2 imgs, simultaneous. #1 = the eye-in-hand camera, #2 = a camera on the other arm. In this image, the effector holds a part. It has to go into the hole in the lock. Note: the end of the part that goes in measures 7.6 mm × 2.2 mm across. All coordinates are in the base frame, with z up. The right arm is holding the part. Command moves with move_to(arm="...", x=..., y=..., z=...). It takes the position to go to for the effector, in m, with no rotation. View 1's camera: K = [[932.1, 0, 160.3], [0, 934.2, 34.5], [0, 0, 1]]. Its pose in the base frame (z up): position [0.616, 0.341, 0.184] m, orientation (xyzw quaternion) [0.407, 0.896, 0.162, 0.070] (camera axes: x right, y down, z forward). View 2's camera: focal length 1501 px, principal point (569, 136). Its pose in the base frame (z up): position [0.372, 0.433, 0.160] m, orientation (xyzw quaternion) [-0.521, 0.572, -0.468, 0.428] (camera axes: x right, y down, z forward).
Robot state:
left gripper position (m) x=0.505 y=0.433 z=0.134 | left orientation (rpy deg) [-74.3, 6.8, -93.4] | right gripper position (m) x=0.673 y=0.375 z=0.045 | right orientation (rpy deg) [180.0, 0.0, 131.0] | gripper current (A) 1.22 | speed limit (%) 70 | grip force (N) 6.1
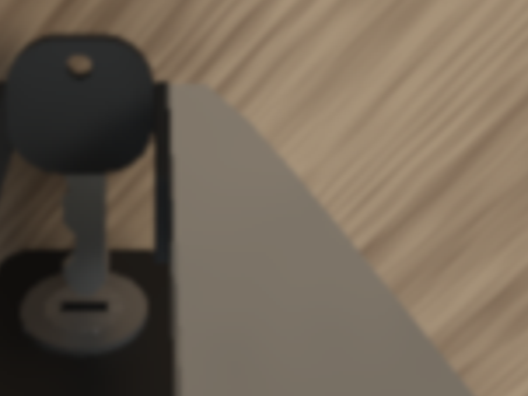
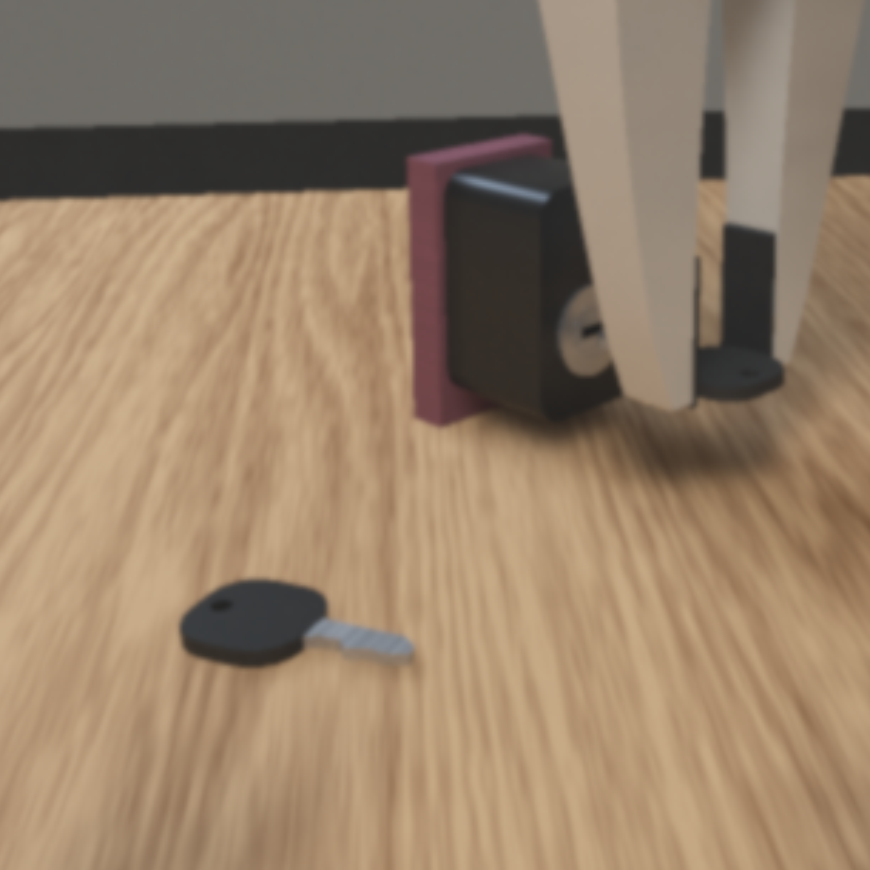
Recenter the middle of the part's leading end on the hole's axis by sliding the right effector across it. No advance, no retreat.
move_to(arm="right", x=0.673, y=0.375, z=0.046)
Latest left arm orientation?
[-74.3, 6.8, -93.4]
